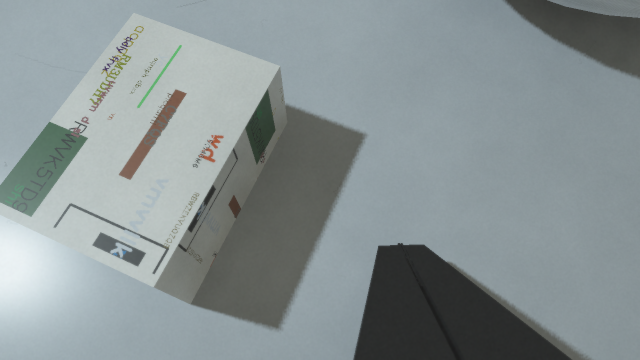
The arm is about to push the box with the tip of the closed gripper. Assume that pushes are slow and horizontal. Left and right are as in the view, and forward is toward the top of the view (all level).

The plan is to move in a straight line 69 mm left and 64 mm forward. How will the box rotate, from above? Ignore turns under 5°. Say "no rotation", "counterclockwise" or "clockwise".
counterclockwise

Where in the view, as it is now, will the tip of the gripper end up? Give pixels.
(214, 101)

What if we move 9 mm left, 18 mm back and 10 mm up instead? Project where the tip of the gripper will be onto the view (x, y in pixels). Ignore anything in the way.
(378, 315)
